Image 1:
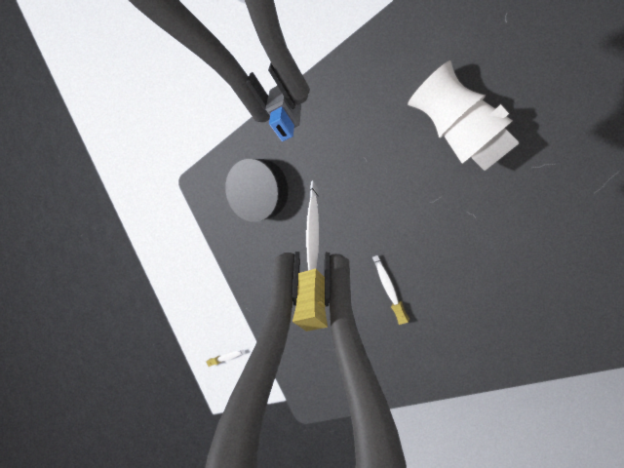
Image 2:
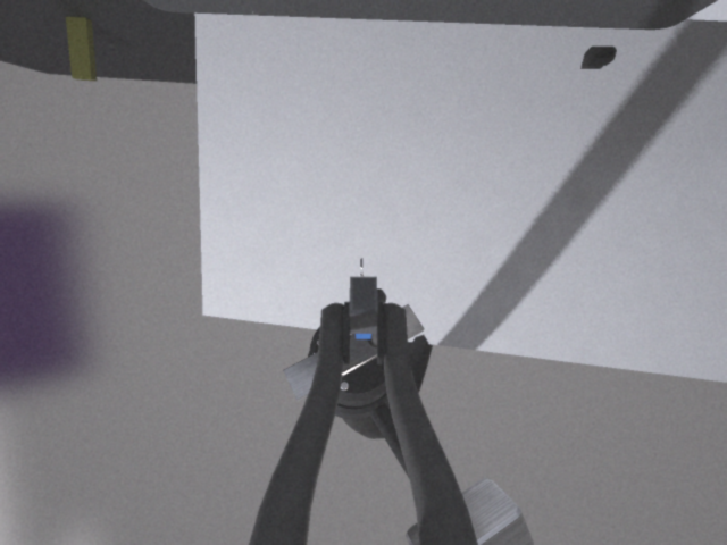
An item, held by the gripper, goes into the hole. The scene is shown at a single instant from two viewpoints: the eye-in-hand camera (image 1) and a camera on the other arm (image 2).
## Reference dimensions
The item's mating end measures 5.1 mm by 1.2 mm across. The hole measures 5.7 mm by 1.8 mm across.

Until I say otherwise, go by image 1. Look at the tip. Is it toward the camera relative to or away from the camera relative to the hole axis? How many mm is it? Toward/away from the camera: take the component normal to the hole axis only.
away, 23 mm
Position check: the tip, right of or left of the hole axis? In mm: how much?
right, 14 mm
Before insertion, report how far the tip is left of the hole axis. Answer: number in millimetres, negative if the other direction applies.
-14
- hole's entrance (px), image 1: (281, 130)
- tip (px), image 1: (314, 184)
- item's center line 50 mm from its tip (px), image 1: (311, 292)
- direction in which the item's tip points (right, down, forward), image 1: [0.02, -0.78, 0.62]
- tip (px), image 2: (361, 262)
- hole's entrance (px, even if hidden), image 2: (363, 326)
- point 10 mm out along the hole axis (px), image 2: (363, 337)
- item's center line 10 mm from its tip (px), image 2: (361, 276)
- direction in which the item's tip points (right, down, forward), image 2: [0.00, -0.51, -0.86]
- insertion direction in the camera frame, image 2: [0.00, -0.51, -0.86]
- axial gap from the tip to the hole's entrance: 3 mm
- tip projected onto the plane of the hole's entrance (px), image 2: (361, 258)
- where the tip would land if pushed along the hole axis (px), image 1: (314, 180)
